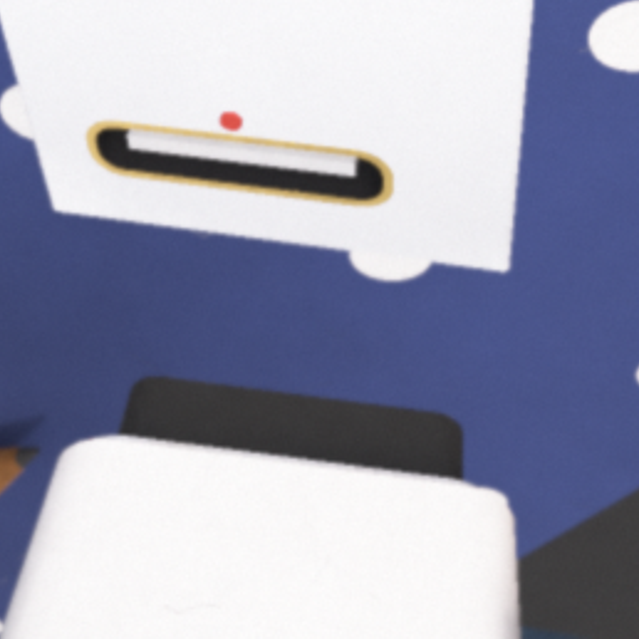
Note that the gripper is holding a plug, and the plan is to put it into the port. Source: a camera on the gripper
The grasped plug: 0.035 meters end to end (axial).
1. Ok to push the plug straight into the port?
No. Tilt the plug's rear end 3.4° left and 7.4° away from the camera, pivoting on its leading end. Turn it 5.7° counterclockwise, as seen from its rear end. Shift the plug 9.5 mm left and 5.5 mm toward the camera. Then slide it straight in.
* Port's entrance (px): (237, 163)
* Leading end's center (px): (295, 415)
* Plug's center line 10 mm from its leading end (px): (275, 567)
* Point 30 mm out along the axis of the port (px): (106, 588)
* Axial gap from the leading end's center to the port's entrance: 15.4 mm
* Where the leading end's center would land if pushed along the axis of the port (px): (333, 228)
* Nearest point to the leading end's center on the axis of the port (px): (181, 345)
